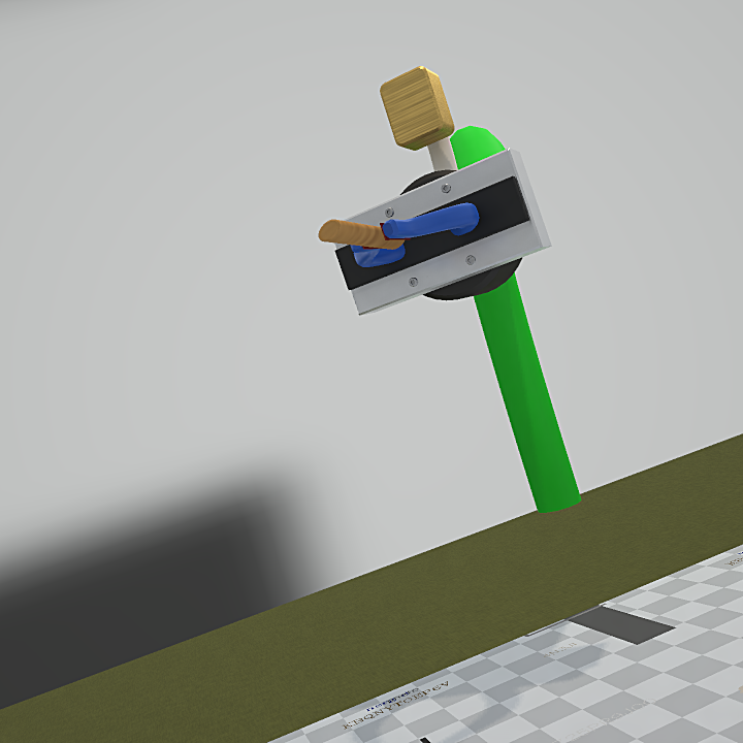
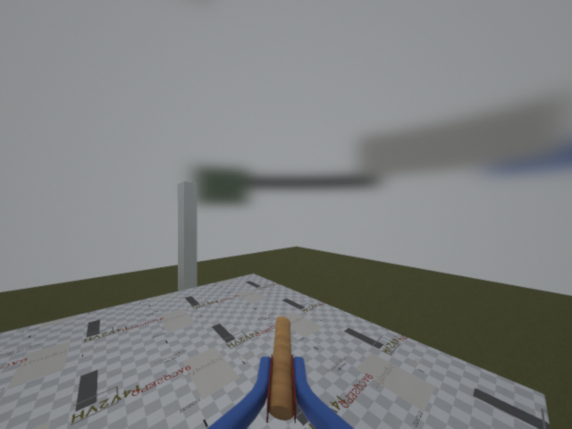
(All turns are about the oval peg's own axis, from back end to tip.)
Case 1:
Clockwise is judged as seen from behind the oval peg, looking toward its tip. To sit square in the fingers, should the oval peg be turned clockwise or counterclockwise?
Counterclockwise
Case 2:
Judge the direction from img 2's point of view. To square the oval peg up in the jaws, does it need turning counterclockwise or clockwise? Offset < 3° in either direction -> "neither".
Counterclockwise
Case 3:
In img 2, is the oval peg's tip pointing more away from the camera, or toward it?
Away
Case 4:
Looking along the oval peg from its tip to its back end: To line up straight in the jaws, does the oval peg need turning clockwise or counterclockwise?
Clockwise
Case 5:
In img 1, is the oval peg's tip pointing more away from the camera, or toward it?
Toward
